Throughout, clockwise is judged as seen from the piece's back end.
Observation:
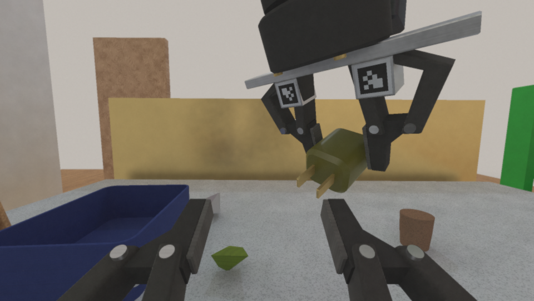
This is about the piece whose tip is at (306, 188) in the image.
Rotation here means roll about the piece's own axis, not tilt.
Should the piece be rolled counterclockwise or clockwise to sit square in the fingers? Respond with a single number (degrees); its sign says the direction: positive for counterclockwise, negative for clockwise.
-17
